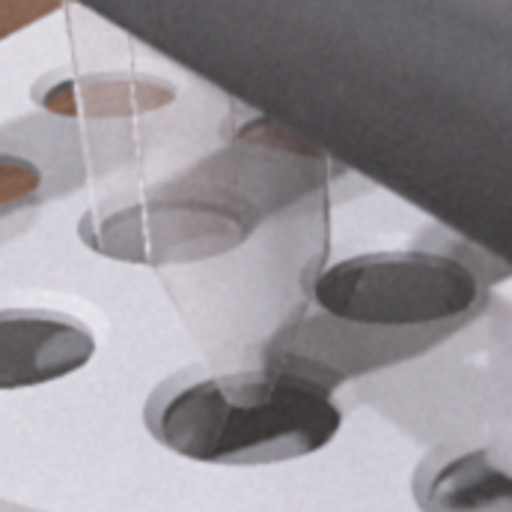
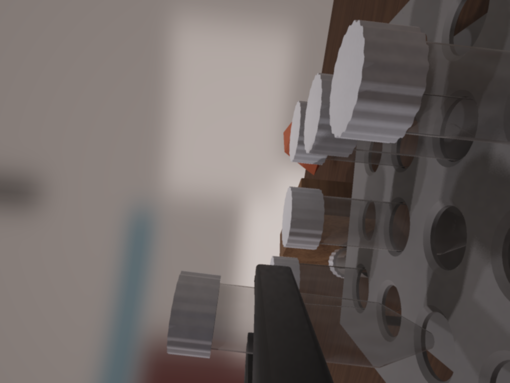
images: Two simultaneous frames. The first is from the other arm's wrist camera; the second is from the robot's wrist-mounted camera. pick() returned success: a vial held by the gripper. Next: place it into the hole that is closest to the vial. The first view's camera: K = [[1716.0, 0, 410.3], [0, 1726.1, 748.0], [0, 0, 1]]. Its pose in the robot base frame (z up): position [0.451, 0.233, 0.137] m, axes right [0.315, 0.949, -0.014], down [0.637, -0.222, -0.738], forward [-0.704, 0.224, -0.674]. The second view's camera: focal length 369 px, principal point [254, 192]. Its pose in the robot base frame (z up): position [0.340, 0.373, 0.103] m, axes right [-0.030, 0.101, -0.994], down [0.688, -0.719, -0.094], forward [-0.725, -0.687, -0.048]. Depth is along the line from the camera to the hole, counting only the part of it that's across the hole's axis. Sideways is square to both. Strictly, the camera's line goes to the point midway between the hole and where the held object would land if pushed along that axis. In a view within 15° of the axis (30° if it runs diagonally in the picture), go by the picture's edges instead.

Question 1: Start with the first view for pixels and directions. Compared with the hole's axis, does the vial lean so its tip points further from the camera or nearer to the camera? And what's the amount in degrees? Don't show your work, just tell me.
1.7° nearer
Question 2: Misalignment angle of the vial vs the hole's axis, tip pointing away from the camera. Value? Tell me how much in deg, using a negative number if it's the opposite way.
-1.7
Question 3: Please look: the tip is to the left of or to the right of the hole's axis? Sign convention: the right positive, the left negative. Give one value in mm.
0
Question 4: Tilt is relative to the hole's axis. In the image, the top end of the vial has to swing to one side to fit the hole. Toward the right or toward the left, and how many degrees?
Toward the left, 1.6°
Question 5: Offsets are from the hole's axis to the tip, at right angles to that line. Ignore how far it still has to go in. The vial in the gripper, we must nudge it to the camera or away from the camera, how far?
To the camera, 1 mm.
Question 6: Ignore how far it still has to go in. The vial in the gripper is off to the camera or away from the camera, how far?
Away from the camera, 1 mm.
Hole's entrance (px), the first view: [250, 405]
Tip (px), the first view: [247, 397]
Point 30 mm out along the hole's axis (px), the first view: [227, 137]
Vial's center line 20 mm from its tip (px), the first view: [237, 222]
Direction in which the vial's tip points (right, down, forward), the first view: [-0.01, 0.76, 0.65]
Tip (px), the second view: [430, 340]
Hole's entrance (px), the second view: [432, 345]
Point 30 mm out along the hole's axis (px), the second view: [336, 337]
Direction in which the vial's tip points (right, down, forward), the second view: [0.99, 0.13, 0.05]
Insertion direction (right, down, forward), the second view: [0.99, 0.09, 0.05]
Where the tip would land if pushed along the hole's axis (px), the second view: [430, 340]
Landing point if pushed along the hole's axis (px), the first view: [247, 399]
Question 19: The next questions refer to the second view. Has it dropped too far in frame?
No
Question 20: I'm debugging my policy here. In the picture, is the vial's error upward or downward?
Upward
